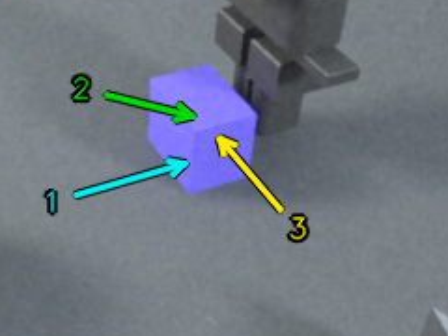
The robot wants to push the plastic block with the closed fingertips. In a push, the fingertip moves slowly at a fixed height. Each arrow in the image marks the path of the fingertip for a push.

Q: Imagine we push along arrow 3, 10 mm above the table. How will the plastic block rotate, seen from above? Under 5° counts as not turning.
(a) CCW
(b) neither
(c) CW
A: a
